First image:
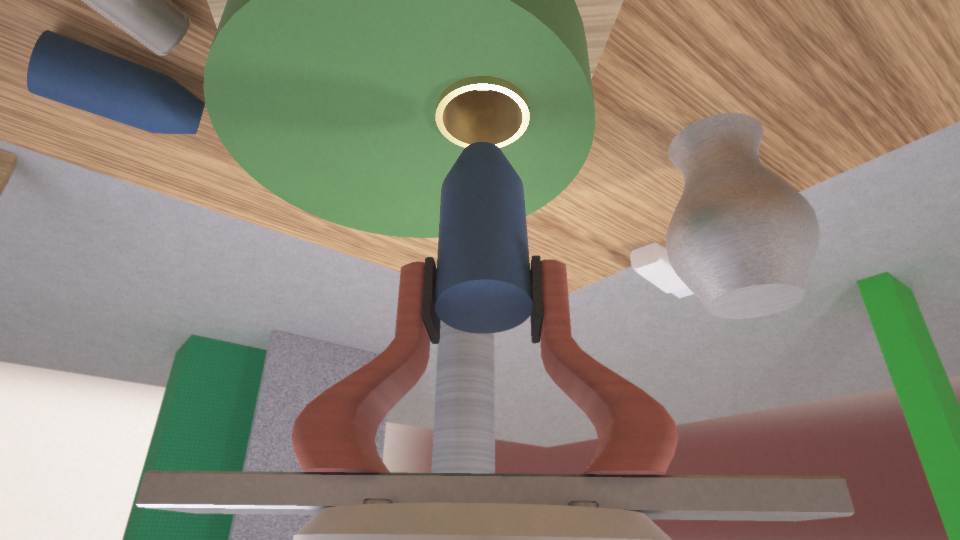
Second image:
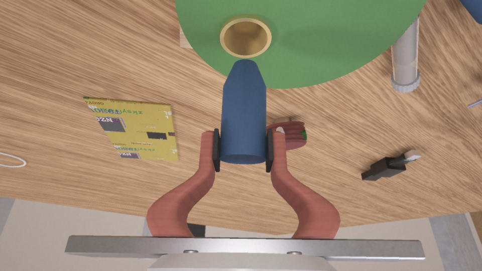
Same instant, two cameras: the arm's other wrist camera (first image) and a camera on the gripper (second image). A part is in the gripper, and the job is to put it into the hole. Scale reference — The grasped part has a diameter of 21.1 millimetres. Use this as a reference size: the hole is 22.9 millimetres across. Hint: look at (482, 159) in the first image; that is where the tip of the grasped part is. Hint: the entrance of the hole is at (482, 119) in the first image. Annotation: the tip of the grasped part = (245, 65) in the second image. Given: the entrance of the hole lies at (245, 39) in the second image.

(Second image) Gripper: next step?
Swing the part's rear end 10° nearer to the camera, pivoting on its tip. Move the part 2.0 mm nearer to the camera. Then slide it straight in.
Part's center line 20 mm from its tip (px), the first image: (482, 213)
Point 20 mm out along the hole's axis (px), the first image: (482, 175)
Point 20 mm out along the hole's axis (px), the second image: (245, 69)
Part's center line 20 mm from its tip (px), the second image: (244, 102)
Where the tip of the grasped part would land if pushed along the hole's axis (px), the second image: (245, 42)
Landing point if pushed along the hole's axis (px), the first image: (482, 114)
